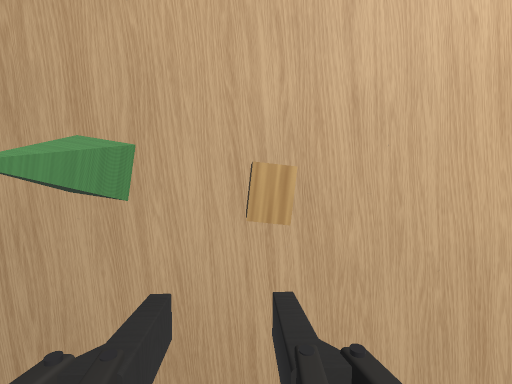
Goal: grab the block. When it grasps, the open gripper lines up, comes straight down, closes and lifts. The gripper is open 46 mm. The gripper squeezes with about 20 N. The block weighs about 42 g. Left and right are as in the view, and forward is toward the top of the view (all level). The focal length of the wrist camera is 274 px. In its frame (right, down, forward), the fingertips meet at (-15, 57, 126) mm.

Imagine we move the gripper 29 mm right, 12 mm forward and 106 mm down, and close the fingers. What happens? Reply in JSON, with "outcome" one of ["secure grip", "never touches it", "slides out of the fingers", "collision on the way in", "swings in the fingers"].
{"outcome": "never touches it"}

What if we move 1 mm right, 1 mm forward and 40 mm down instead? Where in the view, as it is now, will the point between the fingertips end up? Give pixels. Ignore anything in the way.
(229, 280)

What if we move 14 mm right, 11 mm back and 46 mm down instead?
(250, 295)

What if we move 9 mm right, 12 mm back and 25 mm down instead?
(241, 312)

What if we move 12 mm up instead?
(220, 330)
